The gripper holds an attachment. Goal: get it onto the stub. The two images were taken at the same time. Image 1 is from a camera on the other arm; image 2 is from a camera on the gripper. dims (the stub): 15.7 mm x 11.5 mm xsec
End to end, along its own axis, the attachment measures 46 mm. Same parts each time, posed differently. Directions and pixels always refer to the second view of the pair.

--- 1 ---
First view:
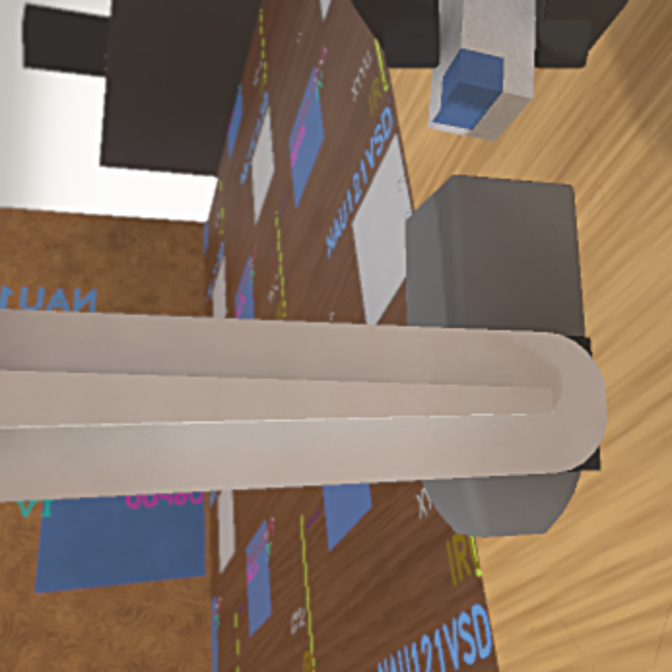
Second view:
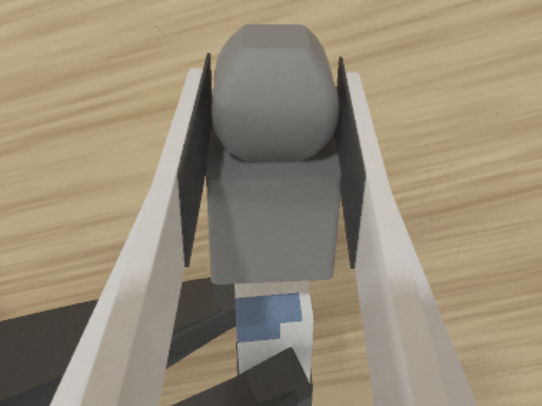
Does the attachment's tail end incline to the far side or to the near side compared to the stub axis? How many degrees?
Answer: 7 degrees to the far side

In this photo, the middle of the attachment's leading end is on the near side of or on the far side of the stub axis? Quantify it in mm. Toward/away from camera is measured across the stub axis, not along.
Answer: 1.8 mm to the far side

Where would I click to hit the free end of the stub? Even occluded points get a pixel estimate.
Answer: [272, 299]

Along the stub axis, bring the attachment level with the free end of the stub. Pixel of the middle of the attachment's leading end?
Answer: [271, 291]

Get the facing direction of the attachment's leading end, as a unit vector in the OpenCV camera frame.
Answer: [-0.04, 0.87, 0.50]

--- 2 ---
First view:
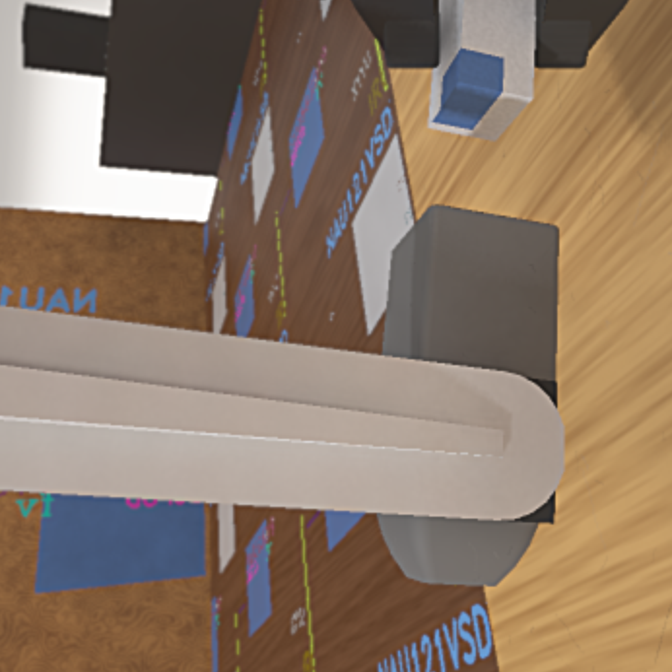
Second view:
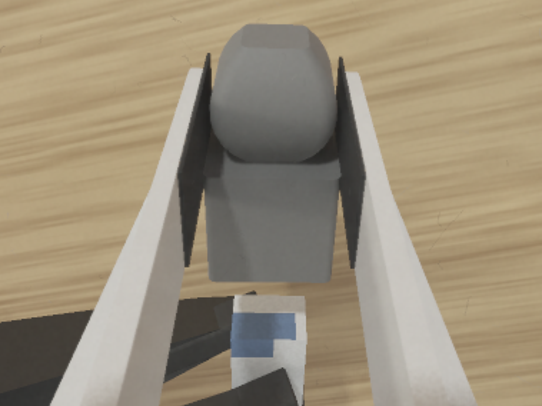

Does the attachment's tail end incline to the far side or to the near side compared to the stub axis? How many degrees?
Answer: 0 degrees

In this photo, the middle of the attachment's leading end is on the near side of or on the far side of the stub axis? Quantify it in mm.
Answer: 0.0 mm

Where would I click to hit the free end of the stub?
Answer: [269, 316]

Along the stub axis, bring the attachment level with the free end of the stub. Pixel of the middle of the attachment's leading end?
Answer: [269, 316]

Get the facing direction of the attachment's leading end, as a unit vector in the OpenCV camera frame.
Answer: [-0.04, 0.87, 0.50]

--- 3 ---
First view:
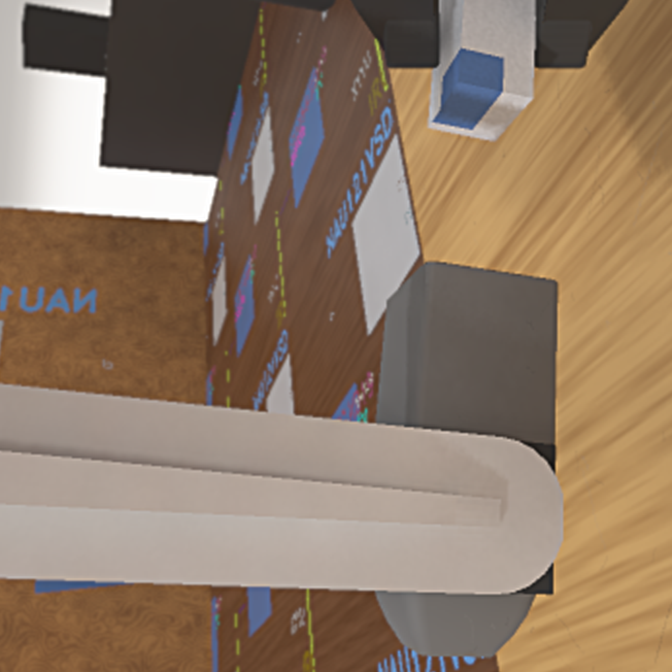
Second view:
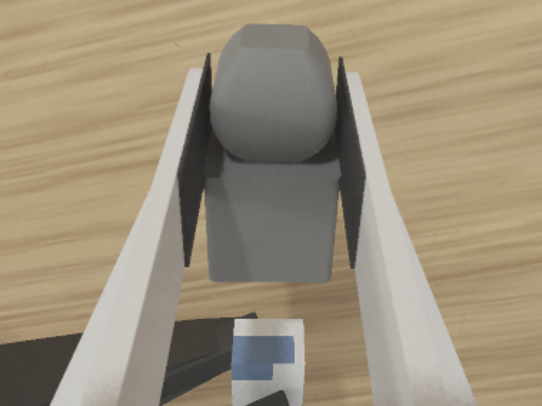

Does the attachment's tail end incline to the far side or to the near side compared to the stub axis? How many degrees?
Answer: 0 degrees

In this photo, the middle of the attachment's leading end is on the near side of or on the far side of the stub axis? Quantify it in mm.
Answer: 0.0 mm

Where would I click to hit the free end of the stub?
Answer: [268, 340]

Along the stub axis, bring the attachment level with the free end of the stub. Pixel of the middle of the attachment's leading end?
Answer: [268, 340]

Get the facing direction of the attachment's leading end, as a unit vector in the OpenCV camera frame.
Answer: [-0.04, 0.87, 0.50]

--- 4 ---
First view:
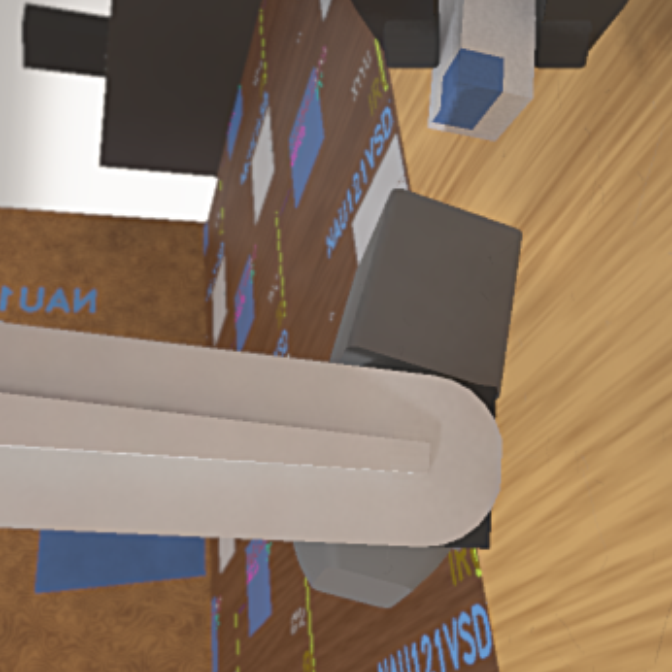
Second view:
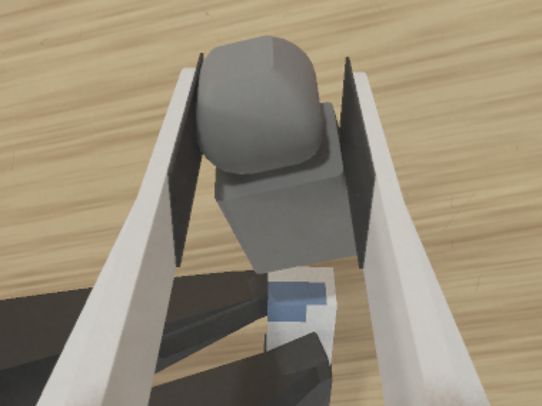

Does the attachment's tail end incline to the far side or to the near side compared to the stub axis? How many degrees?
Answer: 13 degrees to the near side

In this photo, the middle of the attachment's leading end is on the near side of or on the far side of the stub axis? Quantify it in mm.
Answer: 5.2 mm to the near side

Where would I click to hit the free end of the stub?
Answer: [301, 285]

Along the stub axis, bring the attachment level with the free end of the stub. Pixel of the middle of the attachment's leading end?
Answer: [302, 303]

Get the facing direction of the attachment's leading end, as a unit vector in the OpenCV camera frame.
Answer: [0.23, 0.72, 0.65]
